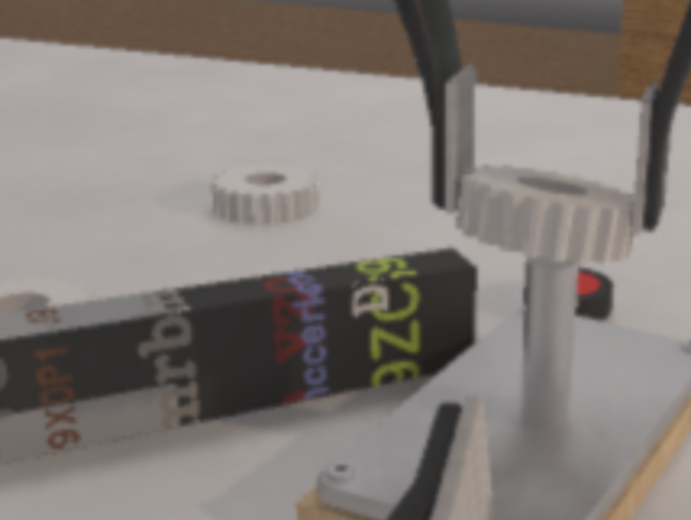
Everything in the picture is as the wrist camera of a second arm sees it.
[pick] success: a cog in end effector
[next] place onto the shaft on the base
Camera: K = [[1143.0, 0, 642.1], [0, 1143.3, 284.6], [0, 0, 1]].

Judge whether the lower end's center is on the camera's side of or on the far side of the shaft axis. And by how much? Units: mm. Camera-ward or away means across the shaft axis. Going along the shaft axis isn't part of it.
10 mm to the camera's side
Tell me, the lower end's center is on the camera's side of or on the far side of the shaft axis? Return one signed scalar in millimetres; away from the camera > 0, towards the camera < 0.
-10
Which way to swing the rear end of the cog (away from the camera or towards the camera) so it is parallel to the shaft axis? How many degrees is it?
8° towards
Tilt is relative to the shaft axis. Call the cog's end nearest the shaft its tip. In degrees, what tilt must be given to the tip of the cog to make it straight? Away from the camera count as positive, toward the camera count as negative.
+8°
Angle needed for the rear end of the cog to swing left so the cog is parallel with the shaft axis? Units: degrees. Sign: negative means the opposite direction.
7
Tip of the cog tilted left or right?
Left
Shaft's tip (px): (551, 259)
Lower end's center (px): (543, 238)
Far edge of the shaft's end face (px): (552, 249)
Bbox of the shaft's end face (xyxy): [525, 249, 577, 269]
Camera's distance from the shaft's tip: 25.3 cm
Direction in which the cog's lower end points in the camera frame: [-0.19, 0.95, 0.24]
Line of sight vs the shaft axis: 68°
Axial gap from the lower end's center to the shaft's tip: 9 mm
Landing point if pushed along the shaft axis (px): (542, 277)
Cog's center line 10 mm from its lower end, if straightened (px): (545, 192)
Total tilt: 11°
